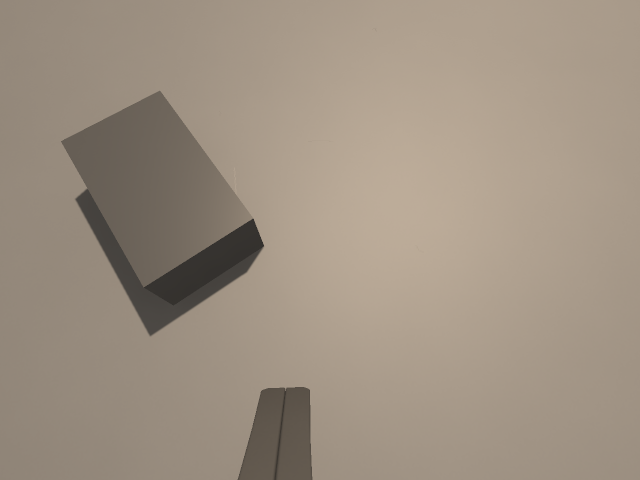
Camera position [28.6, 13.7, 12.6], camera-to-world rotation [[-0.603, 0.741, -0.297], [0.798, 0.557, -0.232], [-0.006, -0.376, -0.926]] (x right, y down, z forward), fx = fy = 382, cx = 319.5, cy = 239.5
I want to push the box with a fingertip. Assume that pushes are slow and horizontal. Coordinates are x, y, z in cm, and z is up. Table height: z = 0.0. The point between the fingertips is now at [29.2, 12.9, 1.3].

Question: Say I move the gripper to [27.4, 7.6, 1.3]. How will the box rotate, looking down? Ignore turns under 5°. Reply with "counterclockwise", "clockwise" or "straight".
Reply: straight

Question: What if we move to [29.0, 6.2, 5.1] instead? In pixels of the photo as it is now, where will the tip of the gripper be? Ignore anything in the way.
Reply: [47, 192]

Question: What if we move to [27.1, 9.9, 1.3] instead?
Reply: [254, 274]

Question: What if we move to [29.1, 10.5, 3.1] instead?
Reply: [206, 326]

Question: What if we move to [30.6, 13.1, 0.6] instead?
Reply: [264, 443]
